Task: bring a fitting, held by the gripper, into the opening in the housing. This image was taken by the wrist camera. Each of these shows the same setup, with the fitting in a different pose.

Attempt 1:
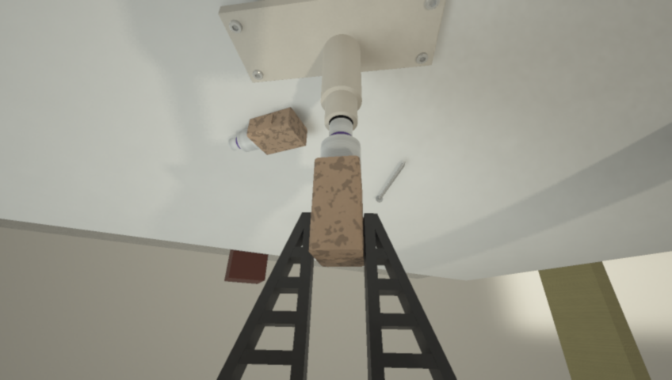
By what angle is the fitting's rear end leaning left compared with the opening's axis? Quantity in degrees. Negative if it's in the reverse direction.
0
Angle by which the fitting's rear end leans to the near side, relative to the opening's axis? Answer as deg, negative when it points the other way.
0
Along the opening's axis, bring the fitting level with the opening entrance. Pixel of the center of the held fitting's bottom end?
(341, 123)

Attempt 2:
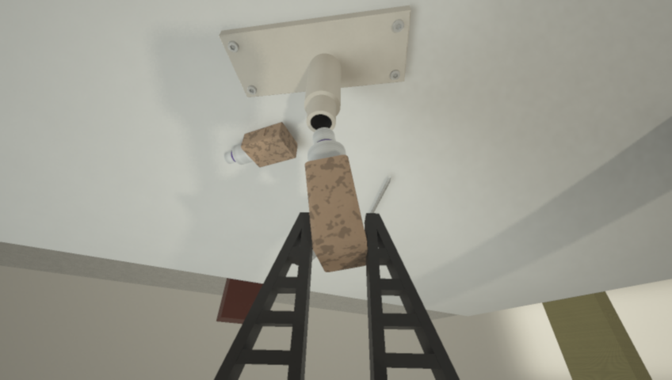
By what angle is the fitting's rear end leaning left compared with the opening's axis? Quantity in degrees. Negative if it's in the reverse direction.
-9
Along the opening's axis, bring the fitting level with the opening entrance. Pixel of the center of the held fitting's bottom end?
(324, 116)

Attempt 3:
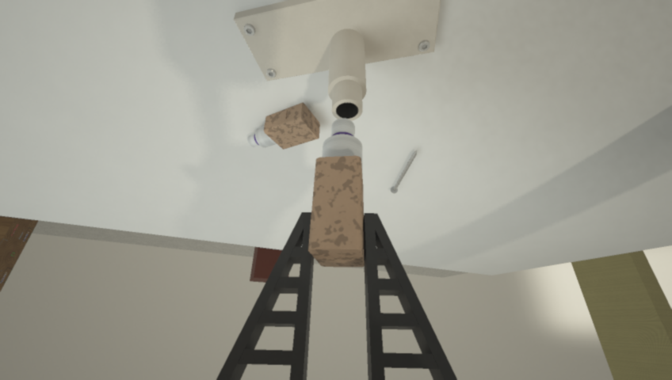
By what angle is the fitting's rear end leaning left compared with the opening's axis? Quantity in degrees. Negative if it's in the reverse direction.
1
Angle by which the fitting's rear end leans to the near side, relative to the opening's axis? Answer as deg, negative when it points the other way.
0
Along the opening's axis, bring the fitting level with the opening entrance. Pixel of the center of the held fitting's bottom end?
(343, 103)

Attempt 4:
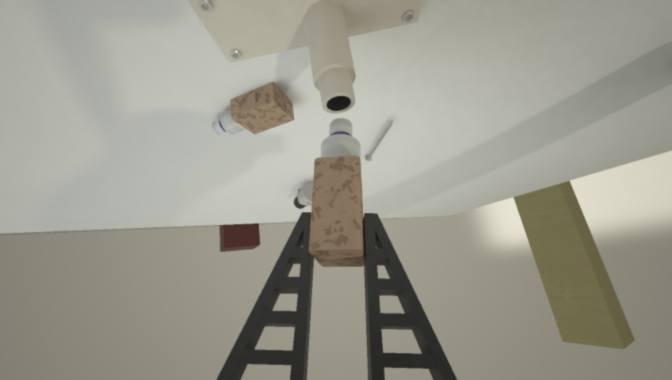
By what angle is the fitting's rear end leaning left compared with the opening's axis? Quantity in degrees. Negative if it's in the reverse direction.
8
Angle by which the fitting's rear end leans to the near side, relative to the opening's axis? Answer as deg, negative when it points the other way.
11
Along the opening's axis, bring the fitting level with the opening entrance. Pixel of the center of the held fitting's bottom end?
(338, 108)

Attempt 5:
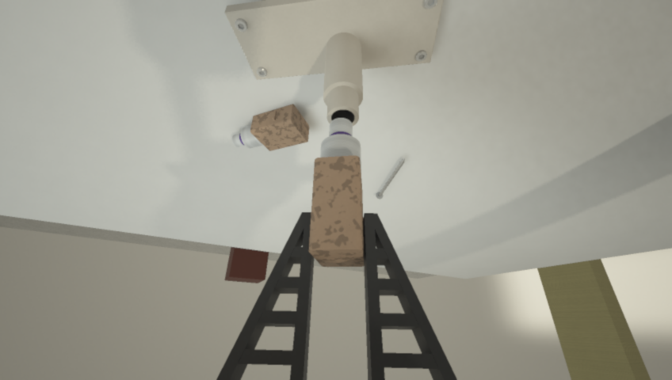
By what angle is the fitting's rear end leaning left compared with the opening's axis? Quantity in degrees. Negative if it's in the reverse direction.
0
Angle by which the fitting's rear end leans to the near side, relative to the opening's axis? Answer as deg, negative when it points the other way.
0
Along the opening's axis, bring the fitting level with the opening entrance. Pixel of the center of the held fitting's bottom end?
(341, 113)

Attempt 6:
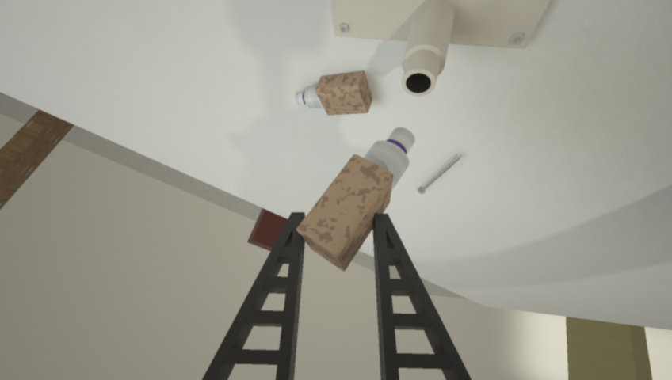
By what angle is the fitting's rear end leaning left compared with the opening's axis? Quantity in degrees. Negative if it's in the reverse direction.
18
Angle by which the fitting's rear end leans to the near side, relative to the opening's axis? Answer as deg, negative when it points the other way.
0
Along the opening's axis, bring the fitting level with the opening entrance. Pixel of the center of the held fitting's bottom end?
(415, 91)
